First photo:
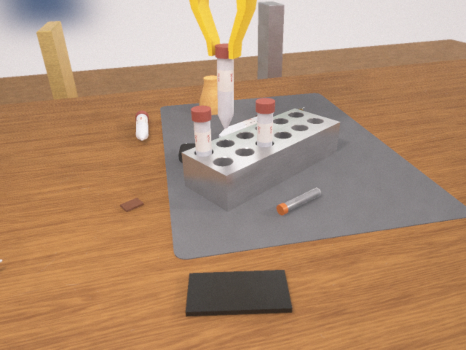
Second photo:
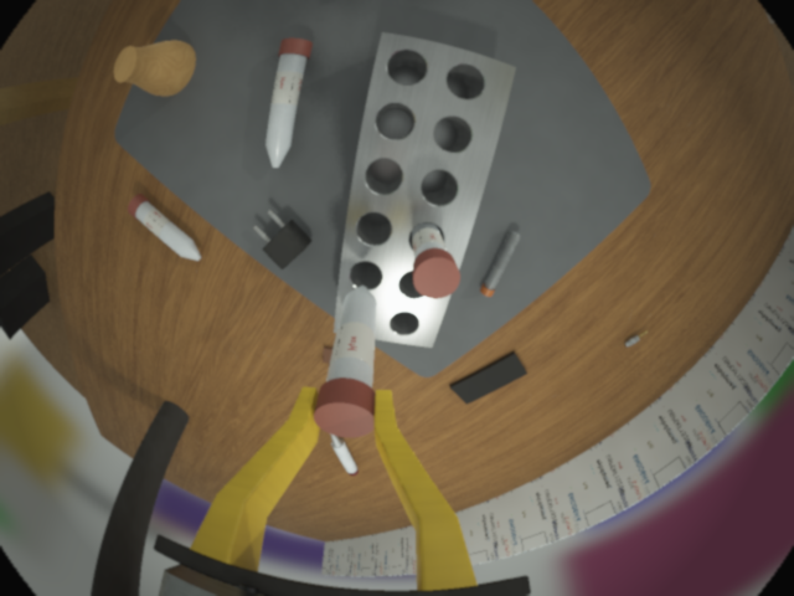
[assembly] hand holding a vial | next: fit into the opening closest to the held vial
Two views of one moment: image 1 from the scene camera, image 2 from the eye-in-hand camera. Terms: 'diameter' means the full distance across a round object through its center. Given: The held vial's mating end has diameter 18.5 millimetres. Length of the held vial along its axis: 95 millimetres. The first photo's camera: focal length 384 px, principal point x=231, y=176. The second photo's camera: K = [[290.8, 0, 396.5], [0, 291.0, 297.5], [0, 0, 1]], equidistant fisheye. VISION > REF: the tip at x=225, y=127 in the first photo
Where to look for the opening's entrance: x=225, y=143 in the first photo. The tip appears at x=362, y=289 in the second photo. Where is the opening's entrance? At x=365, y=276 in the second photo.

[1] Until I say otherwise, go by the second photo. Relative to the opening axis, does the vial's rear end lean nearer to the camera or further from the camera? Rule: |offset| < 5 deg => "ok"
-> ok
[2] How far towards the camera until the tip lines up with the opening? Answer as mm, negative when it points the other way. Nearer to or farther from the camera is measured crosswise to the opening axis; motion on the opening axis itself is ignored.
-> -1.6
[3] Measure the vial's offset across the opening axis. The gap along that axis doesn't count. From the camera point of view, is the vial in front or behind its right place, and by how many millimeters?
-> In front, 1.6 mm
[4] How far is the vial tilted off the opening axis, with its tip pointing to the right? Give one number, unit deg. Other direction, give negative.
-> -1
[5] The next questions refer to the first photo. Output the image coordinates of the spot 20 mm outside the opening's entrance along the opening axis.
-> x=224, y=128
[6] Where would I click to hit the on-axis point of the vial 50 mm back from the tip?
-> x=225, y=86
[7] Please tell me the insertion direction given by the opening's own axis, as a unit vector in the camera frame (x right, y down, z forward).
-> [0.03, 0.87, 0.49]
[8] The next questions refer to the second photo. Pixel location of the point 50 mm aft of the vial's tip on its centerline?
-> x=354, y=341
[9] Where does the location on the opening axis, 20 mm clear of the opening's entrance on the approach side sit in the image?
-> x=362, y=291
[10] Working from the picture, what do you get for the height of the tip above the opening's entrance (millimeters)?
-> 19.6 mm
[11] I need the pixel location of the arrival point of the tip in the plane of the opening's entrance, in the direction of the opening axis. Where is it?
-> x=365, y=274
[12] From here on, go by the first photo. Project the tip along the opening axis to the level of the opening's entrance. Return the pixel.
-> x=226, y=142
